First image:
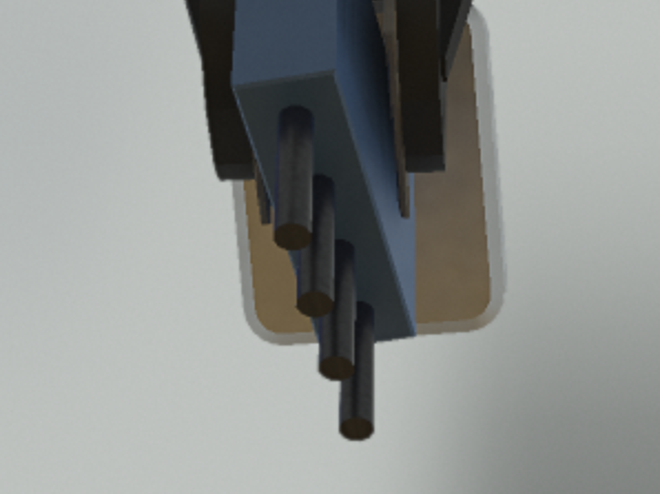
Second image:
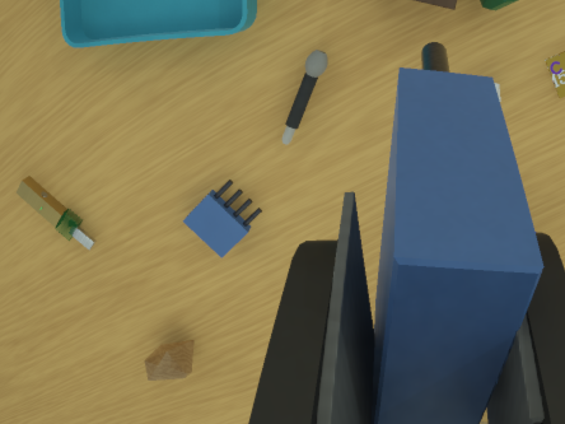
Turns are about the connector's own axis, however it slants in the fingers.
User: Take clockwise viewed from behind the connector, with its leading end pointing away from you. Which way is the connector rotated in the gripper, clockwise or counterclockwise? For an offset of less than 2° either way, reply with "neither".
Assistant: Clockwise
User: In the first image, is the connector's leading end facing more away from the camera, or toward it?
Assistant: Toward
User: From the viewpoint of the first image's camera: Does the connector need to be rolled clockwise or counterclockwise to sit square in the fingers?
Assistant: Clockwise
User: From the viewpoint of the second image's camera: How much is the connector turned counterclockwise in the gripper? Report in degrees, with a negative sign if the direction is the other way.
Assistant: -8.5
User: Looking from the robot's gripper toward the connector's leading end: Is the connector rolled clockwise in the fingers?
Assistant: Yes
